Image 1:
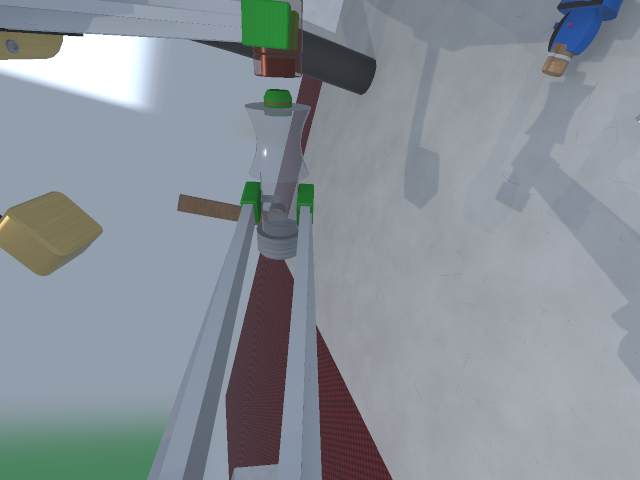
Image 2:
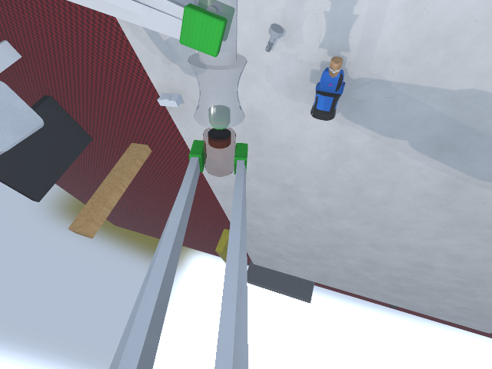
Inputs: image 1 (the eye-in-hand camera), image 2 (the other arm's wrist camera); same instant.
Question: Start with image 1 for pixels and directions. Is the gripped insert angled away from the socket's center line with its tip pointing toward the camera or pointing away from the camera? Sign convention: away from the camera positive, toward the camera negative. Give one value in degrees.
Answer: +0.6

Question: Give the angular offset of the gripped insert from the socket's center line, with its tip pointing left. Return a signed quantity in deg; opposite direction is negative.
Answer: -0.2
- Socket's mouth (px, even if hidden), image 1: [278, 75]
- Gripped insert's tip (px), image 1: [277, 90]
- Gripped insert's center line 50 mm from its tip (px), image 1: [279, 210]
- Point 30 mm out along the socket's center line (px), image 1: [279, 155]
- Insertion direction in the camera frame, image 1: [0.04, -0.87, -0.50]
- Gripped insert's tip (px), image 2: [219, 125]
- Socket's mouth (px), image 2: [219, 133]
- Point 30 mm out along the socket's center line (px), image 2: [218, 76]
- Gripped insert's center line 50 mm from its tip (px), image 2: [216, 11]
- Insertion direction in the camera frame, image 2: [-0.05, 0.73, 0.68]
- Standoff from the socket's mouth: 0.49 cm
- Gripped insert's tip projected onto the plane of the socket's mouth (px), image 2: [220, 133]
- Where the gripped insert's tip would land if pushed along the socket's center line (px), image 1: [277, 75]
